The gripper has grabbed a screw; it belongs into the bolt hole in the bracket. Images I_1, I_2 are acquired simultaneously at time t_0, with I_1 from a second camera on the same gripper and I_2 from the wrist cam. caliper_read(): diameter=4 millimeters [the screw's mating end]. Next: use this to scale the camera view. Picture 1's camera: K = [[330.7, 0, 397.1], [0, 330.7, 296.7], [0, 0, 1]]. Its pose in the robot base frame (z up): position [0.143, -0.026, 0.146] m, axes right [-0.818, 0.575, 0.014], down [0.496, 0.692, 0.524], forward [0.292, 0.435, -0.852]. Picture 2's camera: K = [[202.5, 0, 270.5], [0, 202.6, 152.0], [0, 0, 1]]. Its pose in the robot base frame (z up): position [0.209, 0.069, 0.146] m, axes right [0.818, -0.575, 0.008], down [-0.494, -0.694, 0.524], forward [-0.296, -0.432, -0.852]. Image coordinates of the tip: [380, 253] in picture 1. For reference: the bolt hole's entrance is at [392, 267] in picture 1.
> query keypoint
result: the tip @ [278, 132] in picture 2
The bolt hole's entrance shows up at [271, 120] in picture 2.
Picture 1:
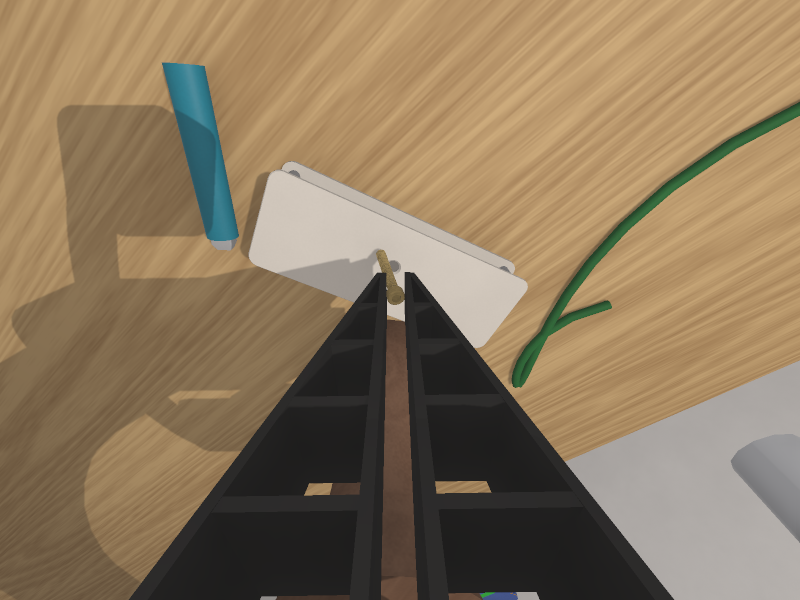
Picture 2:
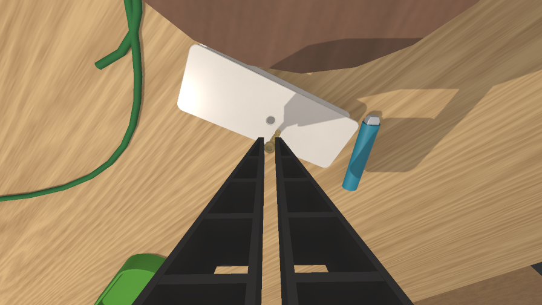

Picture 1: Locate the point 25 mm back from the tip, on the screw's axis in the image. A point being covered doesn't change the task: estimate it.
[393, 290]
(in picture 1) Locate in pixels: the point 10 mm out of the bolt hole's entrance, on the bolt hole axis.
[392, 278]
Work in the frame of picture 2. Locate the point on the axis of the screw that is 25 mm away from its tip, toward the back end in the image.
[270, 145]
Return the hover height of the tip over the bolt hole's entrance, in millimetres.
2.0 mm
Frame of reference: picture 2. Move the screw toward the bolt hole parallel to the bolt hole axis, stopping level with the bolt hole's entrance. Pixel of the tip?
[278, 130]
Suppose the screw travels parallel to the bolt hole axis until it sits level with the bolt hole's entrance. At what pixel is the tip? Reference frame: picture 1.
[380, 251]
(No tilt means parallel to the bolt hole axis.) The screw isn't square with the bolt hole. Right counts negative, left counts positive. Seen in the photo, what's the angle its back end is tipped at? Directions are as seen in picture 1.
-12°
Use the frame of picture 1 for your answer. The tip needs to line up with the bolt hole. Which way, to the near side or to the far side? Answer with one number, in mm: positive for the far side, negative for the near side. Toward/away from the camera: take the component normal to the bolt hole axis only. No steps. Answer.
7.2
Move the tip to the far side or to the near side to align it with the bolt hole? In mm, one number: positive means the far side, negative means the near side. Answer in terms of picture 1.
7.2
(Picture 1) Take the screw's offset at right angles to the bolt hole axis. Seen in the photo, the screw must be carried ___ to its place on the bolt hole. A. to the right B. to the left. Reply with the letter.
A
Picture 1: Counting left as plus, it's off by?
5.1 mm
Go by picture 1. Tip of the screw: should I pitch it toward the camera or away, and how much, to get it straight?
Away, 7°
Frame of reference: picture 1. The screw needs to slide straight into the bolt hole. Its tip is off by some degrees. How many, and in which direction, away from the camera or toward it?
7 degrees, toward the camera.
